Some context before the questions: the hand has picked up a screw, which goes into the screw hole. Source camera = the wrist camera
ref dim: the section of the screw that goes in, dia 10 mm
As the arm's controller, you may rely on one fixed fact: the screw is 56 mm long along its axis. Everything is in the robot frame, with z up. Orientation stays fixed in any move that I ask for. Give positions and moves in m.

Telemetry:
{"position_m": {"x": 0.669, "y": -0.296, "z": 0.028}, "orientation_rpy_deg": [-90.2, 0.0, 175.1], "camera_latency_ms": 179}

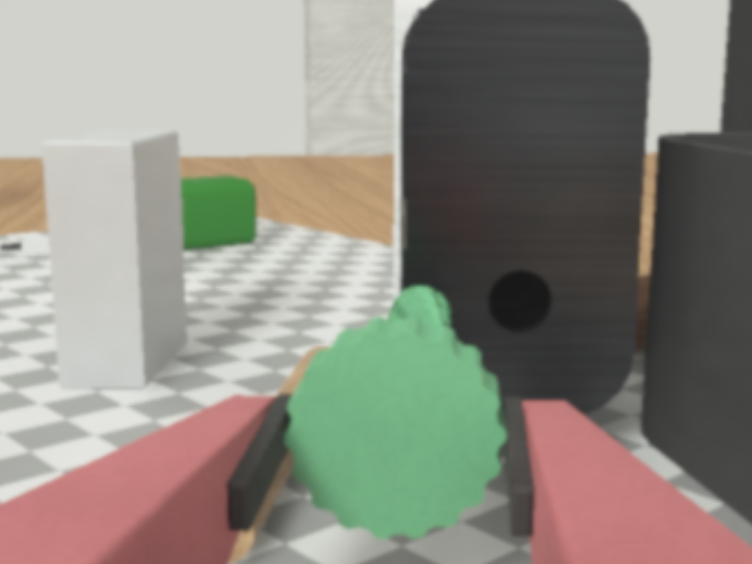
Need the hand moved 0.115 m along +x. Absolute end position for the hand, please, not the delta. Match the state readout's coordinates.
{"x": 0.784, "y": -0.296, "z": 0.028}
